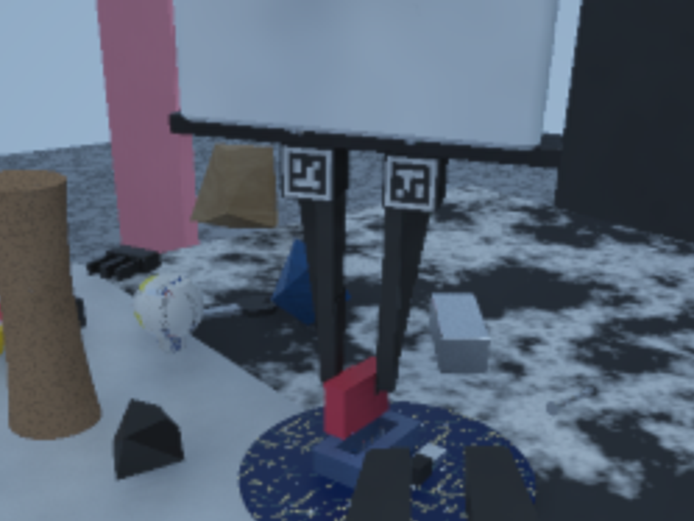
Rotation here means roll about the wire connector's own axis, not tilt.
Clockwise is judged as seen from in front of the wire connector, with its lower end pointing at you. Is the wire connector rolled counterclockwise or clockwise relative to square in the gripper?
Counterclockwise

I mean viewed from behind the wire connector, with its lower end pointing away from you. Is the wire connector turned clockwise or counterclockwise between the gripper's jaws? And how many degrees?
Clockwise, 23 degrees

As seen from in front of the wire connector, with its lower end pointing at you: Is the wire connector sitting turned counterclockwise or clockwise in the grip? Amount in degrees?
Counterclockwise, 23 degrees

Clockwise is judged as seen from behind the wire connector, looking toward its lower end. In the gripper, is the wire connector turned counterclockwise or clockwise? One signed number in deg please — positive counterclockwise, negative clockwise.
-23
